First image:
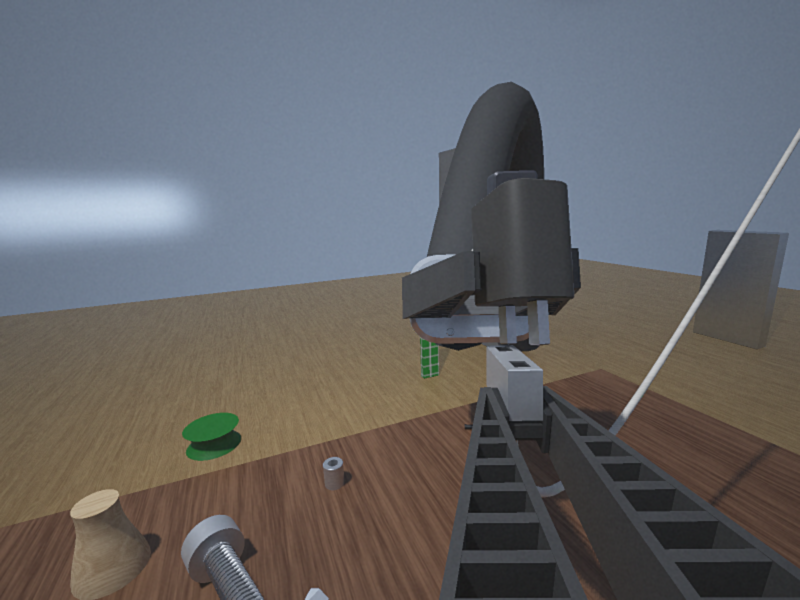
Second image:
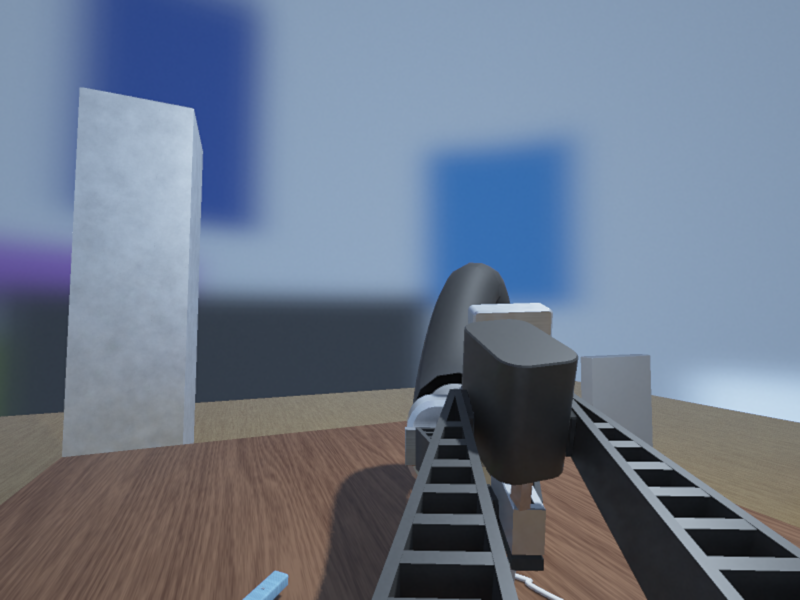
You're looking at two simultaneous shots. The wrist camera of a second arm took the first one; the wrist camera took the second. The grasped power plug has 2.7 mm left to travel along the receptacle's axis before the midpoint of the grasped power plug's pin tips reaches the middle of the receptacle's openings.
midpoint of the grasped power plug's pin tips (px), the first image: [522, 344]
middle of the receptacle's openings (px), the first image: [511, 355]
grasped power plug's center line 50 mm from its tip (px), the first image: [516, 213]
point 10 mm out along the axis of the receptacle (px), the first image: [511, 328]
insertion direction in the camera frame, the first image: [0.03, 0.99, 0.10]
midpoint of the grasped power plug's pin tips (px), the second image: [504, 481]
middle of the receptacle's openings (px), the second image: [515, 479]
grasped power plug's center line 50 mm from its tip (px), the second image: [514, 356]
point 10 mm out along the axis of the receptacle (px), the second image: [516, 454]
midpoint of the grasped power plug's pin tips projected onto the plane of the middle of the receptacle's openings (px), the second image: [504, 488]
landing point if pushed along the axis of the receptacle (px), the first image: [522, 351]

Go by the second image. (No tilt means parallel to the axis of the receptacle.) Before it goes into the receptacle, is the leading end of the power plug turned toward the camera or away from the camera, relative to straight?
away

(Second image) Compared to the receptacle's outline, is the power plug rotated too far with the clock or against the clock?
against

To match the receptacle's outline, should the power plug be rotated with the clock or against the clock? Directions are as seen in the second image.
with

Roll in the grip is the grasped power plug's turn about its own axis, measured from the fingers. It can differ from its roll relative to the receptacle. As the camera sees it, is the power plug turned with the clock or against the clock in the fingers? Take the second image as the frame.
against

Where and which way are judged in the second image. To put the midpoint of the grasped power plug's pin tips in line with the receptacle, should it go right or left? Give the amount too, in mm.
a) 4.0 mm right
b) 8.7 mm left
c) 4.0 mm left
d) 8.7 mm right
a

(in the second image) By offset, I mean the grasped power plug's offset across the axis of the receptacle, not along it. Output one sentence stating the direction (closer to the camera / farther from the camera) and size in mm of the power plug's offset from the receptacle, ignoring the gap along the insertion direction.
The power plug is 7.1 mm closer to the camera.

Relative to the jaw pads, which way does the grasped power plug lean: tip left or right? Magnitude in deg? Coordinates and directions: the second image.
0°

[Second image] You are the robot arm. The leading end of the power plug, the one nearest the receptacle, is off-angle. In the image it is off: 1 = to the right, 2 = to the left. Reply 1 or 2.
2

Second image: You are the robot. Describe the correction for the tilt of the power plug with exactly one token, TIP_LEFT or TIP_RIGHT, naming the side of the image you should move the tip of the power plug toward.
TIP_RIGHT

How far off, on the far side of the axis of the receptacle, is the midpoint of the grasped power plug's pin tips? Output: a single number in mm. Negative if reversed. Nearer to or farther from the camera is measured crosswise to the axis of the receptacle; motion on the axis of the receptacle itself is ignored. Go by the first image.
+7.1
